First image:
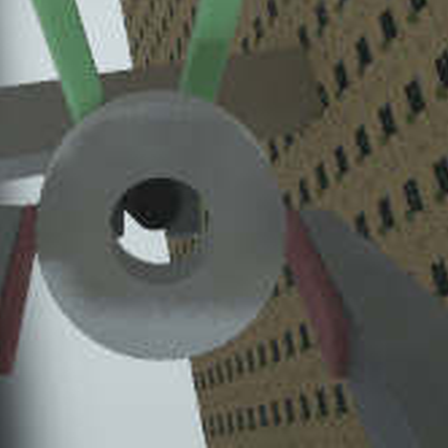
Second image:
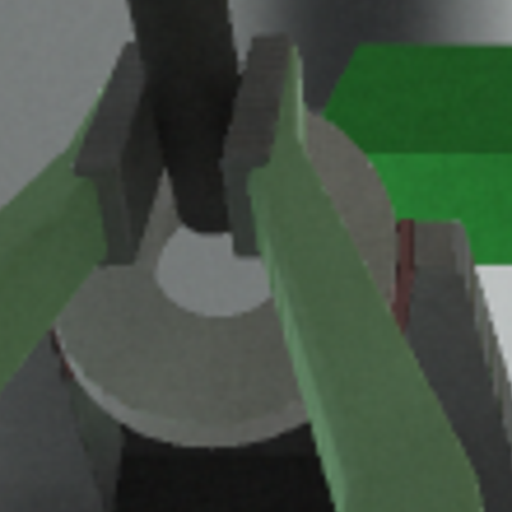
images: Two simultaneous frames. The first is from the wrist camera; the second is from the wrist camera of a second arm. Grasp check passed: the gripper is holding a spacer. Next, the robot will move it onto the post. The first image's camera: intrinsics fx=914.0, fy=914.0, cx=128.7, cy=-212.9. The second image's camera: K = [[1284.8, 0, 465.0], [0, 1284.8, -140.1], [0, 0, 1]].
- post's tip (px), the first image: (156, 201)
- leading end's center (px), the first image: (159, 211)
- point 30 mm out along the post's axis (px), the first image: (187, 226)
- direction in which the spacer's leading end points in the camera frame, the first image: [-0.01, 0.04, 1.00]
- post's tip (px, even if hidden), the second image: (220, 206)
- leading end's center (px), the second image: (224, 245)
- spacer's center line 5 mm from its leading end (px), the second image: (226, 262)
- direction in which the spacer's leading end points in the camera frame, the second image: [0.10, -0.66, -0.74]
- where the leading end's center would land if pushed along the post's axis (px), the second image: (215, 202)
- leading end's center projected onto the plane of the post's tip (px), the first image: (152, 206)
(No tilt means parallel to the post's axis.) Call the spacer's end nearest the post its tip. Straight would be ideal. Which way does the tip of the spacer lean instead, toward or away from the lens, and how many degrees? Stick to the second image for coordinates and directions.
Toward the lens, 17°
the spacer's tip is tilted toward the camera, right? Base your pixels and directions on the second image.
yes
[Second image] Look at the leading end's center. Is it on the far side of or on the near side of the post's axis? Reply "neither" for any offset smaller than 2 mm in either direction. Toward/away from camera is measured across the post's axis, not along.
neither
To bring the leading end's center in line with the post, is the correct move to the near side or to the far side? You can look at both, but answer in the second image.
near side
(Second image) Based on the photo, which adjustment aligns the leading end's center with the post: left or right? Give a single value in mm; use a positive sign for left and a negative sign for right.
0
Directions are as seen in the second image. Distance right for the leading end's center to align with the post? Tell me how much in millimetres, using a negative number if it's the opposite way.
0
